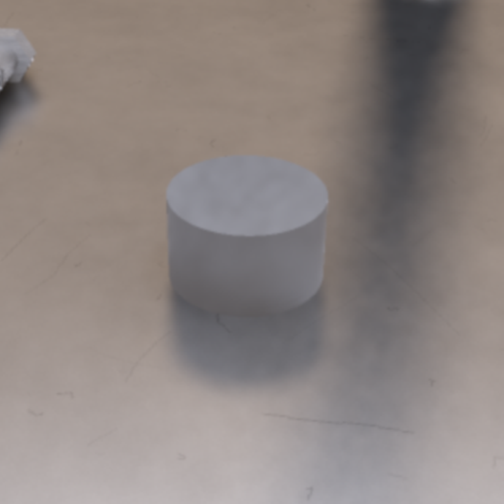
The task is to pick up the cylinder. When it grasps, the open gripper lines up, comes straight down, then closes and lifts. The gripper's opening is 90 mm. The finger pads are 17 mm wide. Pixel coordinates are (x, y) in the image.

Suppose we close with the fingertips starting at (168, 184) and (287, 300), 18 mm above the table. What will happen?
It's held firmly, and lifts cleanly.
